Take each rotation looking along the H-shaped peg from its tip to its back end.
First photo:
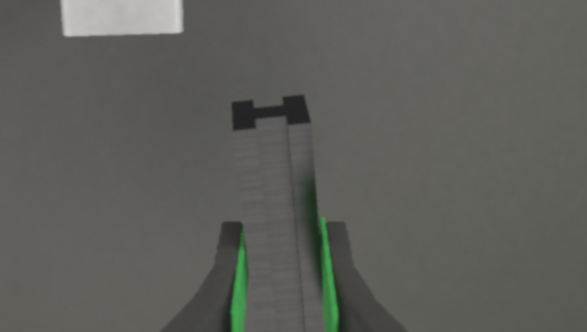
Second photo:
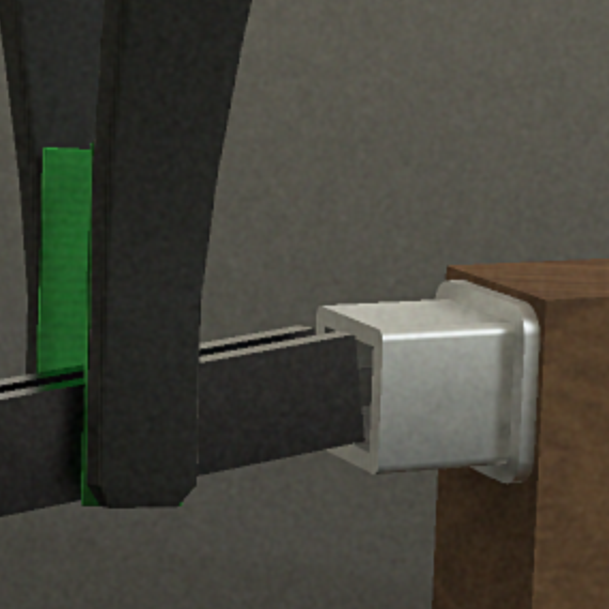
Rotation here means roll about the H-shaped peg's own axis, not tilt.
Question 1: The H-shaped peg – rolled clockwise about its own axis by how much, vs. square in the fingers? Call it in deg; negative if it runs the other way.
-4

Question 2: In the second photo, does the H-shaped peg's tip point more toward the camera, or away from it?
away
